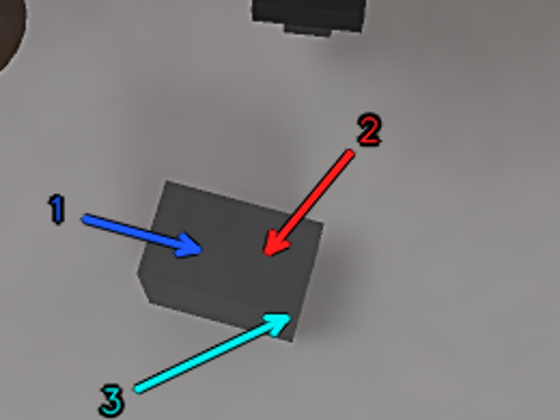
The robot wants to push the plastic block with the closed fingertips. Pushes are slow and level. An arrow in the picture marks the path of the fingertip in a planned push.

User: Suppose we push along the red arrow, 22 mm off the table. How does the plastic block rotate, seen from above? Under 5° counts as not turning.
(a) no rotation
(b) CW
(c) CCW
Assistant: b
